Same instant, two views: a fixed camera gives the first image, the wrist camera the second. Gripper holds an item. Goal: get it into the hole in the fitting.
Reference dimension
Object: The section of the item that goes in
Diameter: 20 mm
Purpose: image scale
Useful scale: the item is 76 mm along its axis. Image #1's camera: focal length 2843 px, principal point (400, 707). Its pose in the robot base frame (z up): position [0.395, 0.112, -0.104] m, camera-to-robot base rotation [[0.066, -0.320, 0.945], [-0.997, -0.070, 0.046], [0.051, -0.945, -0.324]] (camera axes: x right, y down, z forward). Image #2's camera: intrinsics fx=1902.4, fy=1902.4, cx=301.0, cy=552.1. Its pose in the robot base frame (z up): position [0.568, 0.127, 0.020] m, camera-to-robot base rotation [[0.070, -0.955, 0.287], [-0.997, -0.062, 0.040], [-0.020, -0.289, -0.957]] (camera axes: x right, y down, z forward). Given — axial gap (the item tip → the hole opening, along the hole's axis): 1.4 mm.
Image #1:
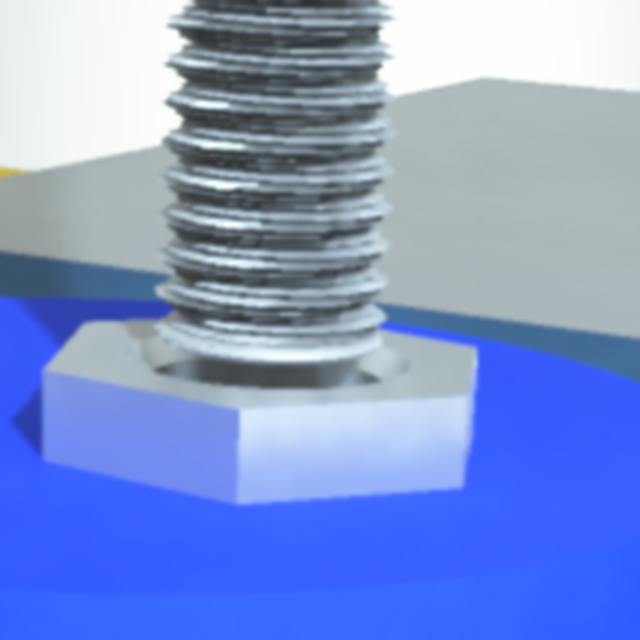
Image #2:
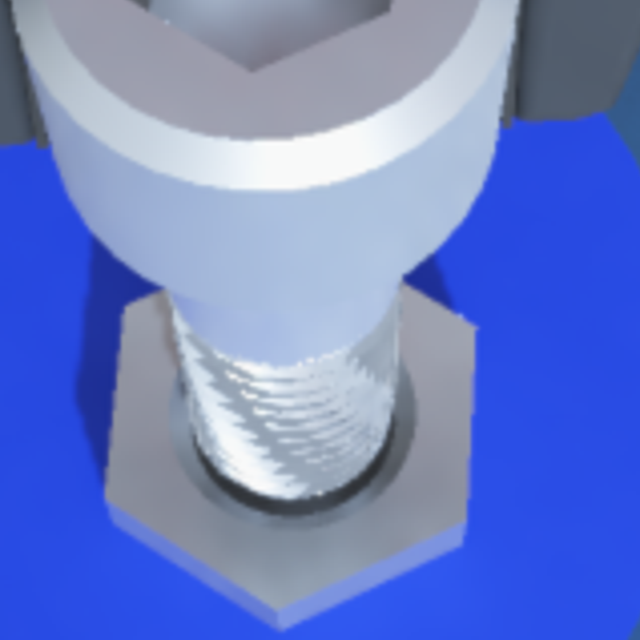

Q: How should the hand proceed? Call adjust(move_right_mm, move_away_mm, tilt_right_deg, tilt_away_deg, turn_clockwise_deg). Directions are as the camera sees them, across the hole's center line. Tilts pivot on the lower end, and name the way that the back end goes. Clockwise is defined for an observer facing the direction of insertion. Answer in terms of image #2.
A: adjust(-0.1, 0.0, 0, 0, 0)
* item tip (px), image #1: (269, 342)
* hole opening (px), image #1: (268, 358)
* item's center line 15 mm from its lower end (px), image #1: (276, 166)
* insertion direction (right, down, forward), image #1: [-0.05, 0.94, 0.32]
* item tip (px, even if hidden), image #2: (292, 406)
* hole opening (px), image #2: (292, 411)
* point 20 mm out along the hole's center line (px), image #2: (286, 330)
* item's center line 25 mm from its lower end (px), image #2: (286, 300)
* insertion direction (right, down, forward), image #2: [0.02, 0.29, 0.96]
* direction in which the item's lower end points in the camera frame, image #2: [0.02, 0.29, 0.96]
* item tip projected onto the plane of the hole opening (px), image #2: (292, 411)
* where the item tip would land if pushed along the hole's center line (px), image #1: (268, 358)
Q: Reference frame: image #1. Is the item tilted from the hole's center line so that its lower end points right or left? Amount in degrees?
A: 0 degrees
